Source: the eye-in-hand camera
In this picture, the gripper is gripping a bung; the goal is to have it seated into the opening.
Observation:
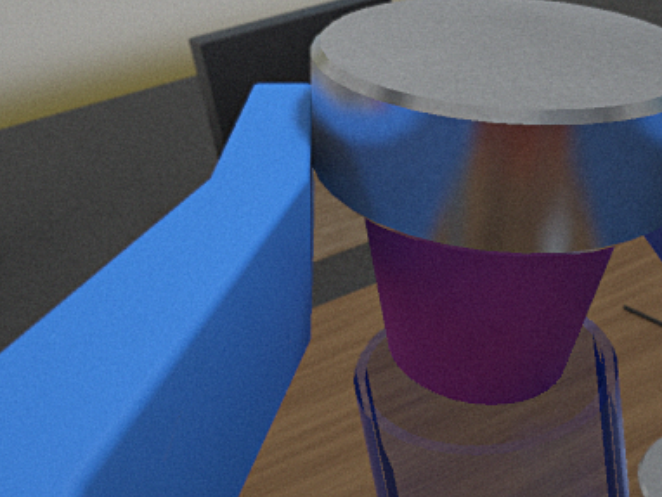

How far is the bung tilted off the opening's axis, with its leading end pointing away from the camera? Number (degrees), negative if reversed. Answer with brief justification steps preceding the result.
If it were straight, the bung would be seen about 56° from end-on
It's seen about 52° from end-on
Its rear end leans 56 - 52 = 4° toward the camera, so its leading end points away from the camera
=> 4

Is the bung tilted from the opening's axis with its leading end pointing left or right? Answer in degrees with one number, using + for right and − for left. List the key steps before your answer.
Leading end at (475, 342)
30 mm back along its center line: (495, 128)
If it were straight, that would be at (442, 125)
The difference has a component of 50.9 px right
At about 8.8 px/mm, that's 50.9 / 8.8 = 5.8 mm
Its rear end leans asin(5.8 / 30) = 11° that way, so its leading end points left
=> -11

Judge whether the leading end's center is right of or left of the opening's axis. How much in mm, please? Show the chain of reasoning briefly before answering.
Leading end at (475, 342), opening at (480, 362)
Gap along the axis ≈ 2.5 mm
Pushed straight in, it lands at (477, 358)
Its miss has a component of 2.4 px left
Scale that way ≈ 7.83 px/mm
Offset = 2.4 / 7.83 = 0.3 mm
=> left, 0.3 mm

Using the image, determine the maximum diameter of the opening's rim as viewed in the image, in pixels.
239 px

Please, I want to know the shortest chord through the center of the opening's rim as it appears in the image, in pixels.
145 px

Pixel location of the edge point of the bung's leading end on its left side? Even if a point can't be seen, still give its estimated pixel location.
(387, 338)

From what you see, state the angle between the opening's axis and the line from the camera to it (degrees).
54°

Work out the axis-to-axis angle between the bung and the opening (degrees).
12°
